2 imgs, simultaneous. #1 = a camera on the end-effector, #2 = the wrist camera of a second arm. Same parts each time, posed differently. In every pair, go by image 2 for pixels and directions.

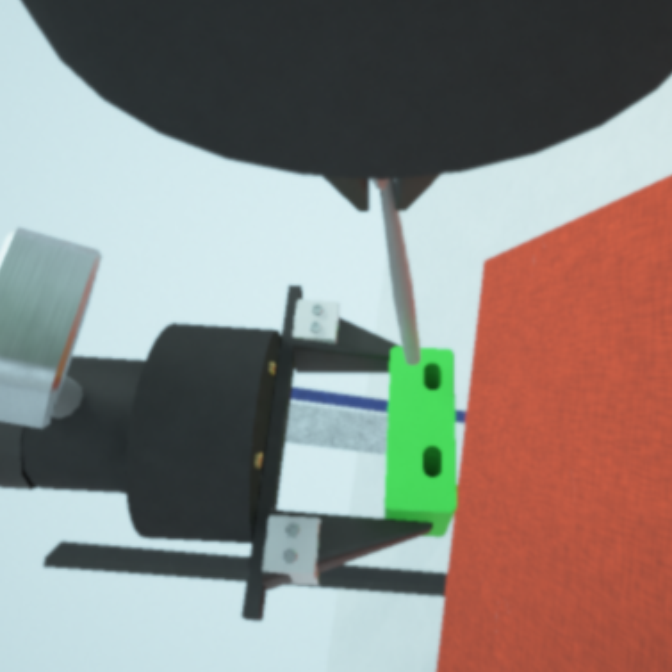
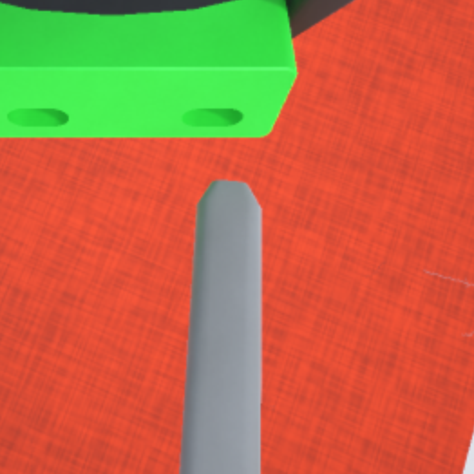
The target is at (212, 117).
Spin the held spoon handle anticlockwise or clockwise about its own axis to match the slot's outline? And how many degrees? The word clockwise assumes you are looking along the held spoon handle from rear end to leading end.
3 degrees clockwise
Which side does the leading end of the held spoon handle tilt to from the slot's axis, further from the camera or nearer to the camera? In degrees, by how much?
6 degrees further
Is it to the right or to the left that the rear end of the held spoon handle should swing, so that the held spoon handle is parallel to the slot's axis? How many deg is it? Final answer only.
6 degrees right

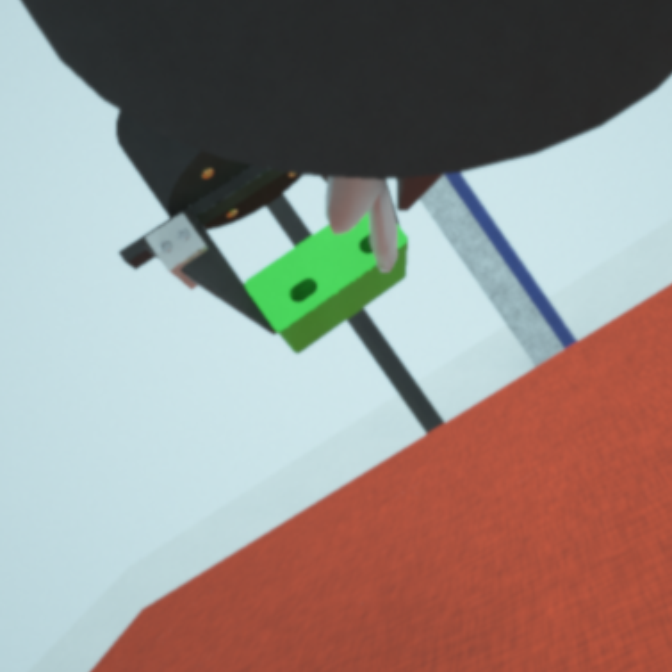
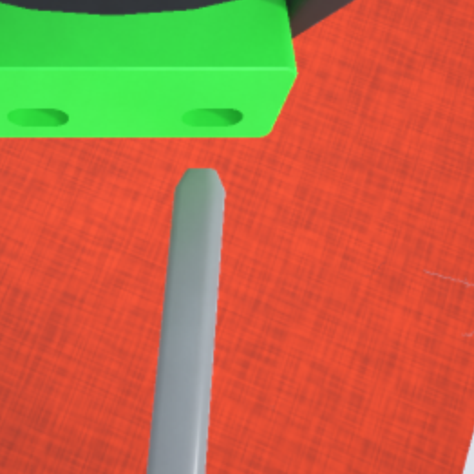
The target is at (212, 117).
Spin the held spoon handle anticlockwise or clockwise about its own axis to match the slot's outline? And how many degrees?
29 degrees clockwise
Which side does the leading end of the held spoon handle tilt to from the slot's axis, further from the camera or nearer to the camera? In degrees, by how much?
8 degrees nearer
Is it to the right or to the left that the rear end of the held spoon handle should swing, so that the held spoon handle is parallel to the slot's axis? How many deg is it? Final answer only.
9 degrees right

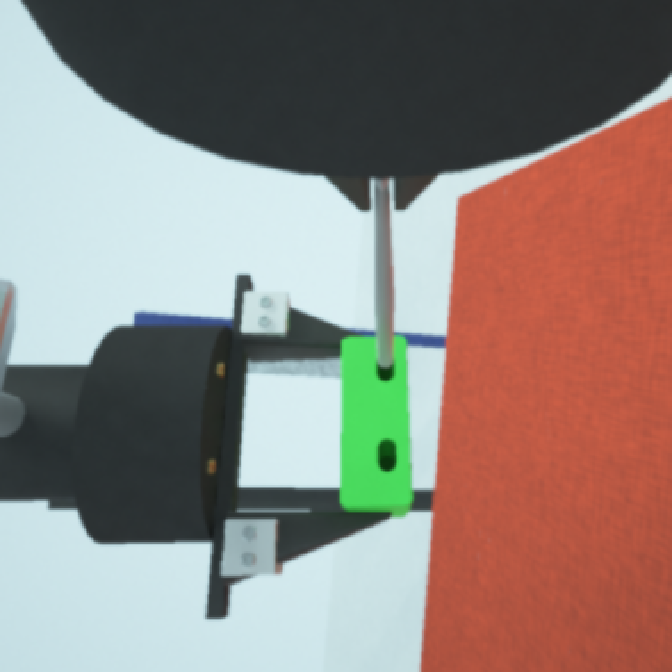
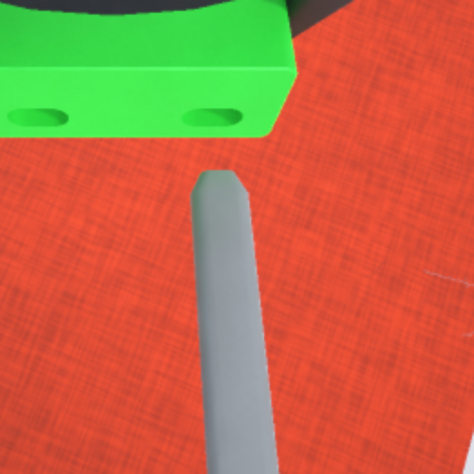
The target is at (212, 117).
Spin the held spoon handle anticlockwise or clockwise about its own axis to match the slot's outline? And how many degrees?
0 degrees
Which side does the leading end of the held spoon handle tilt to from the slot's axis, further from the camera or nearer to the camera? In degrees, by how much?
0 degrees
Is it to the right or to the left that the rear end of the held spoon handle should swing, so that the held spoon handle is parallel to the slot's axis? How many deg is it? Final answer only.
0 degrees

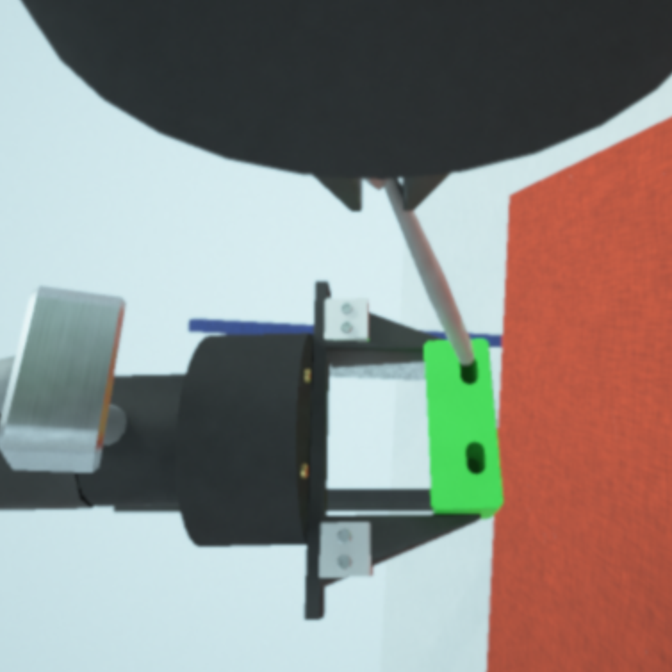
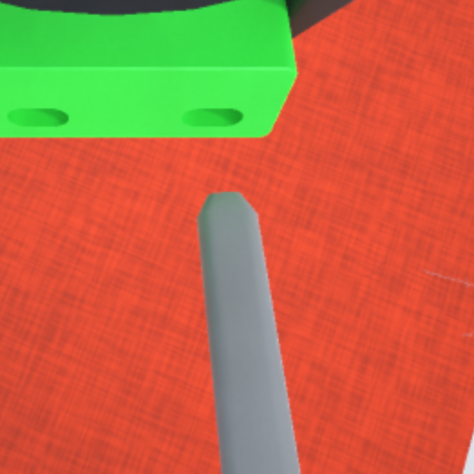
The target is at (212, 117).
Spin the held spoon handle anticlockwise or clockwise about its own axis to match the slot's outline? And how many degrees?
5 degrees clockwise
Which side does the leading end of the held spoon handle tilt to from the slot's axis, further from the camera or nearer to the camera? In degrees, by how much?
10 degrees further
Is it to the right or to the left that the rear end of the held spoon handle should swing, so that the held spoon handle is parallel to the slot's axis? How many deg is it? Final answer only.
2 degrees left

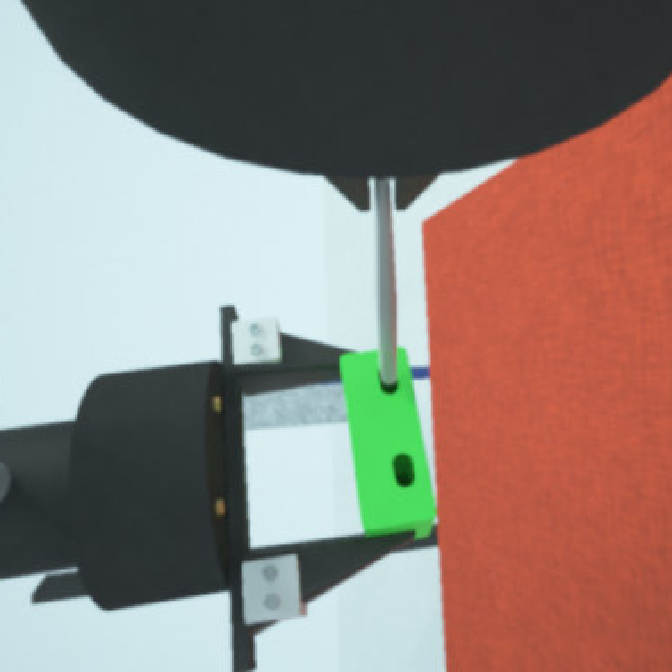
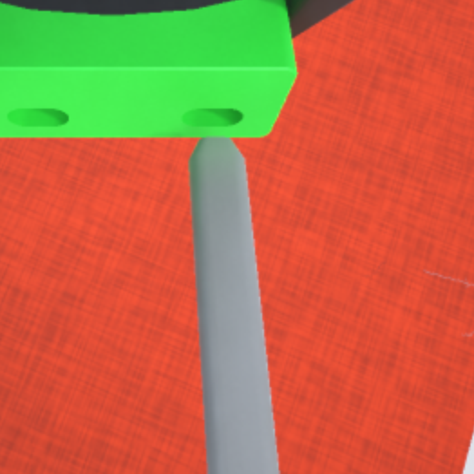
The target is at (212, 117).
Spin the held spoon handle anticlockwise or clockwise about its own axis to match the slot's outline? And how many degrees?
0 degrees
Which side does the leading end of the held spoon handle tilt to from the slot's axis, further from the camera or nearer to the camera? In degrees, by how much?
0 degrees
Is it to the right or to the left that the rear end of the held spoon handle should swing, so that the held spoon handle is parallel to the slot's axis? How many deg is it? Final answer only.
0 degrees

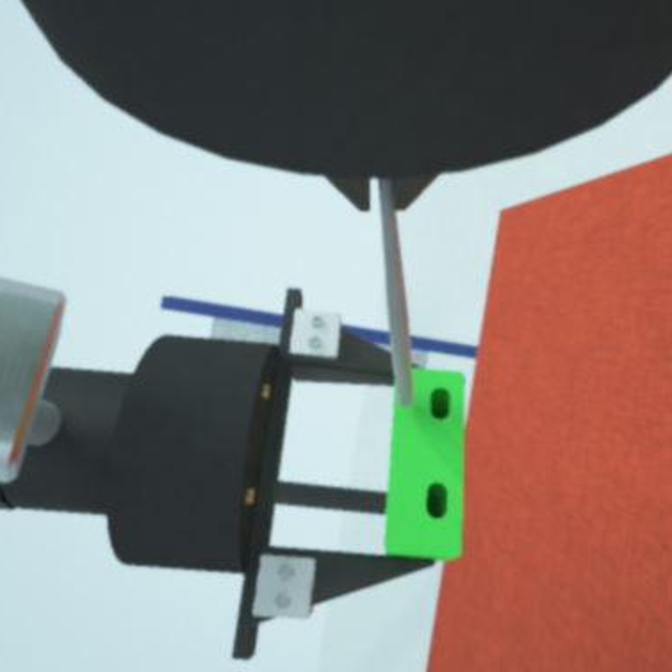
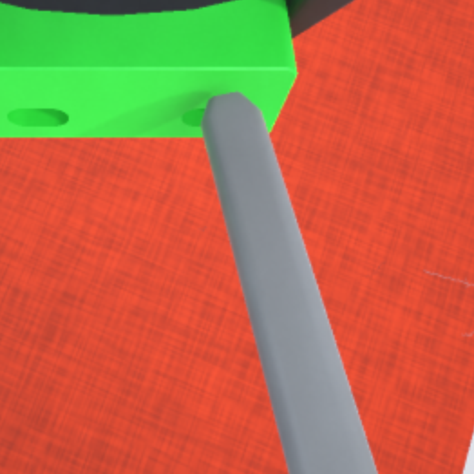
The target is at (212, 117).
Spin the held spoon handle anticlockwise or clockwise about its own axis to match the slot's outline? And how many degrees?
9 degrees clockwise
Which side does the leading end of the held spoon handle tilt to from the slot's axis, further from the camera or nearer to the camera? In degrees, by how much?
2 degrees further
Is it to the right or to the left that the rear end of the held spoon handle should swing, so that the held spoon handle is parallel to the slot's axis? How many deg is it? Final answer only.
9 degrees left
